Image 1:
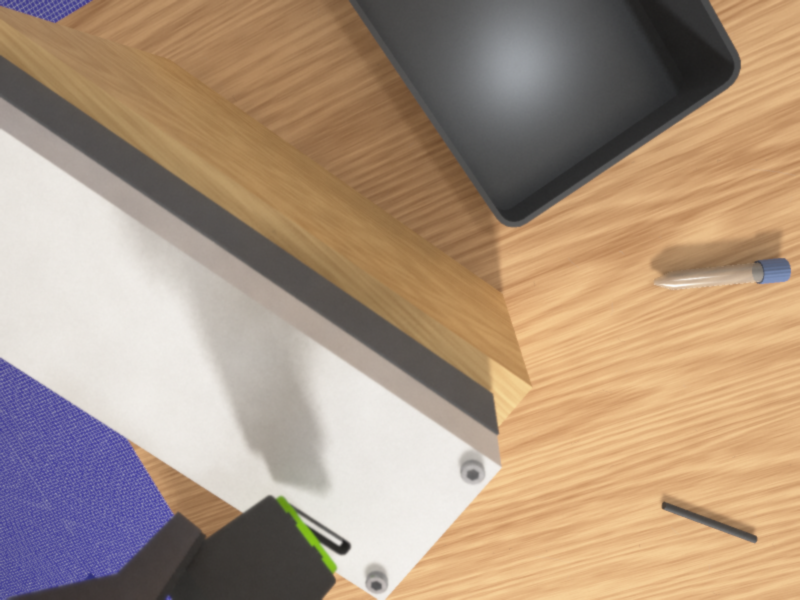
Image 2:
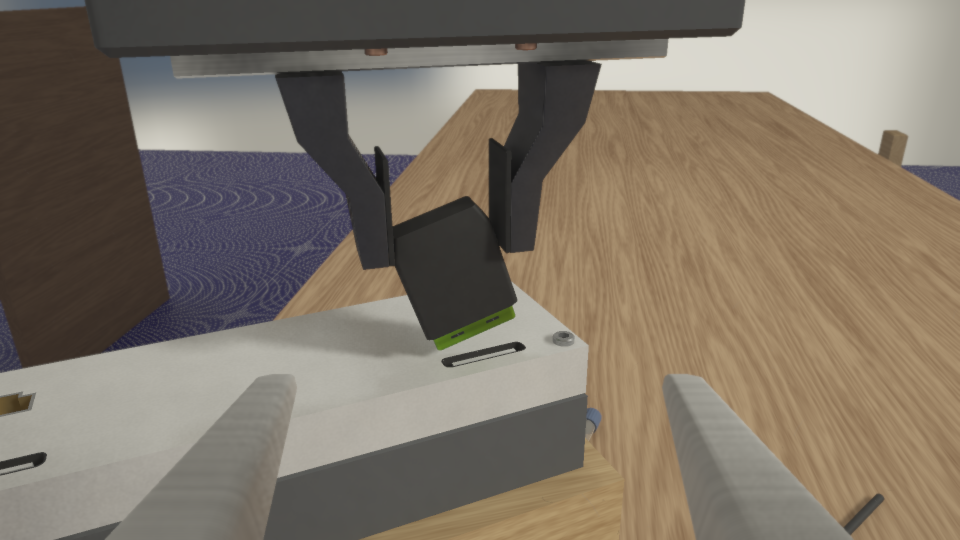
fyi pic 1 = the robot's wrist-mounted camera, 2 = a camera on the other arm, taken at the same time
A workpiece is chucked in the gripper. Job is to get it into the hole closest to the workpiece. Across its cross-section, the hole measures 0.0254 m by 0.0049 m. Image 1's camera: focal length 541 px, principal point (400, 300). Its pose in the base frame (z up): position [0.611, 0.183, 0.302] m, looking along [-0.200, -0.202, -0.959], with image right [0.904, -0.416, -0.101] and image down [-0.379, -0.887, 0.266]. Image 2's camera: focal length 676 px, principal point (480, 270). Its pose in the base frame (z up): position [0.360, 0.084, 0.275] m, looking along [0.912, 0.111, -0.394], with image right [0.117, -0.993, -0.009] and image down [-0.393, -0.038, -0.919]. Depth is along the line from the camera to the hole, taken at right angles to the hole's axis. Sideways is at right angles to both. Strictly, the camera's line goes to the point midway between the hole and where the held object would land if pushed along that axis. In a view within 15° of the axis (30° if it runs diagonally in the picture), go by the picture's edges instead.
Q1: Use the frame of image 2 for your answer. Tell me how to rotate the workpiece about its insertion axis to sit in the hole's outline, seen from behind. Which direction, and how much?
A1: Counterclockwise, 8.5 degrees

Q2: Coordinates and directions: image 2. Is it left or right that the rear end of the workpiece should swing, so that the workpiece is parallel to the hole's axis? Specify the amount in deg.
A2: right, 16.9°

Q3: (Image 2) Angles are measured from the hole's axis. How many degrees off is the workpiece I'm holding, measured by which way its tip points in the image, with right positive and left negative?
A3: 16.9°

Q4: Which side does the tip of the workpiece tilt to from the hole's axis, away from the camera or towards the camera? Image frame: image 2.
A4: away

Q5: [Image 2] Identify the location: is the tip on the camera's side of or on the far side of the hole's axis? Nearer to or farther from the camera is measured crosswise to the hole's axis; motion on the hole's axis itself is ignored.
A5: far side

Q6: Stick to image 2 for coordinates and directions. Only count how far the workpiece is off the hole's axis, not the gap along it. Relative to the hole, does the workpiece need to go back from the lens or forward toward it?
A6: Forward toward the lens, 2 mm.
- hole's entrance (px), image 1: (311, 527)
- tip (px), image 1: (305, 534)
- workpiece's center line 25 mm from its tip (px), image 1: (249, 586)
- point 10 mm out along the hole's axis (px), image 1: (301, 551)
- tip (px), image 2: (476, 330)
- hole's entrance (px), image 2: (484, 354)
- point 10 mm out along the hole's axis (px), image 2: (483, 324)
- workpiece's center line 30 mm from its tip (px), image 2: (442, 245)
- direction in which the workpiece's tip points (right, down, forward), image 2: [0.30, 0.82, 0.49]
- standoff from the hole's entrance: 7 mm
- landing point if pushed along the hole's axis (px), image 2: (476, 351)
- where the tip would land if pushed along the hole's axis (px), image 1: (311, 518)

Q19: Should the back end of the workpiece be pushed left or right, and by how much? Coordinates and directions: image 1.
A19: Right, 17.9°

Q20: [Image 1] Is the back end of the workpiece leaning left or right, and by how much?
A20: Left, 17.9°
